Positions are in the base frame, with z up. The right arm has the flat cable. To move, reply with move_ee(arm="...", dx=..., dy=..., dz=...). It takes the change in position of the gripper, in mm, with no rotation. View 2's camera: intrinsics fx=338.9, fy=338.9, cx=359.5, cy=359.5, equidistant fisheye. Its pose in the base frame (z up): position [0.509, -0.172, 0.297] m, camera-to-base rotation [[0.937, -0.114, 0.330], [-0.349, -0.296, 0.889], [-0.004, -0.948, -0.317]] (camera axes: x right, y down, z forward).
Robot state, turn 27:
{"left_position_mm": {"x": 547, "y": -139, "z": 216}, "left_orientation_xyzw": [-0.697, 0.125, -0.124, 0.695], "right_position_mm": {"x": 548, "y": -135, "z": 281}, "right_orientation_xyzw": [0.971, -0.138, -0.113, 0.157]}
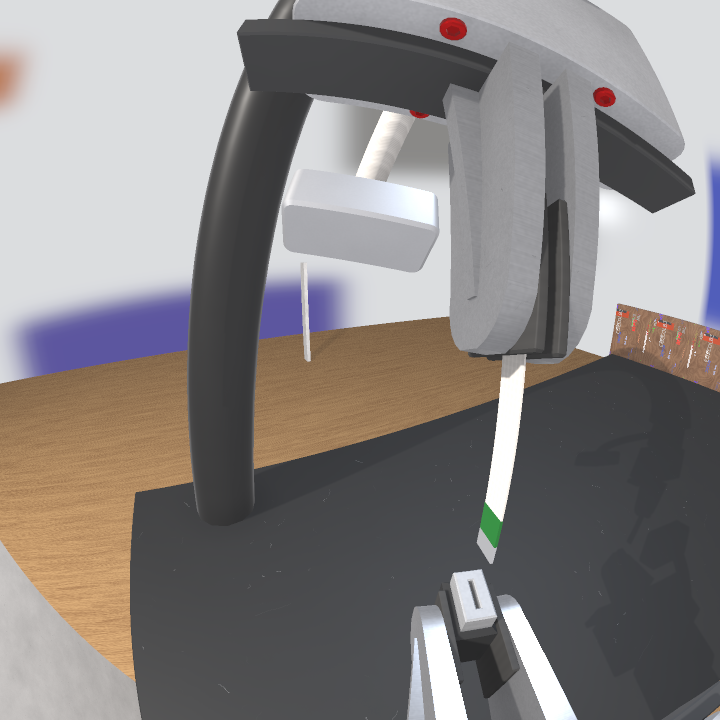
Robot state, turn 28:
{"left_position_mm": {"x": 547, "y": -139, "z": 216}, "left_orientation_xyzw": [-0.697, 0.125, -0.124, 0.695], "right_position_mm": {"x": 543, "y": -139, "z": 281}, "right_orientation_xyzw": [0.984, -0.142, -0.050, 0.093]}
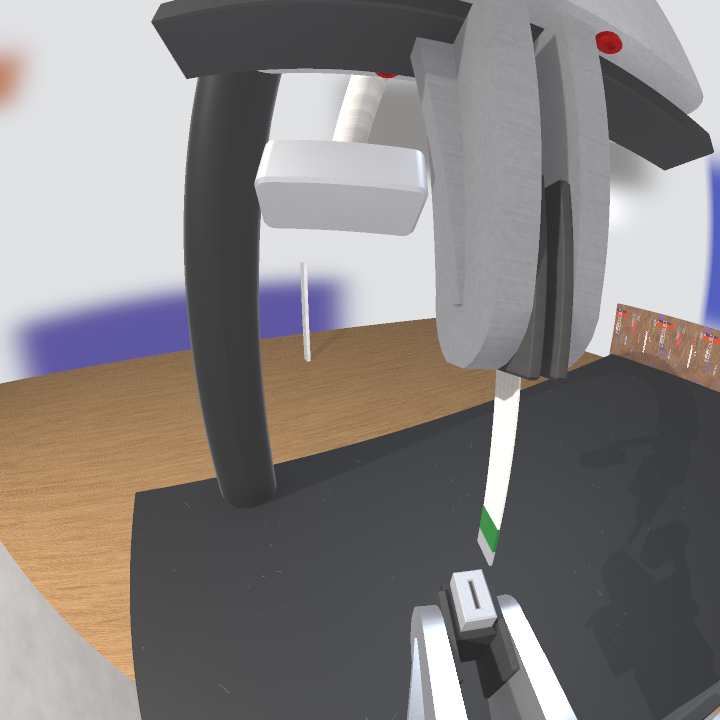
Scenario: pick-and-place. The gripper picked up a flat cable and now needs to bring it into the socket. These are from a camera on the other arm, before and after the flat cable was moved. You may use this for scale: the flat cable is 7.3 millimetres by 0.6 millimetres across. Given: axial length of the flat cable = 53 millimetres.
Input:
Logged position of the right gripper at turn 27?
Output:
{"x": 548, "y": -135, "z": 281}
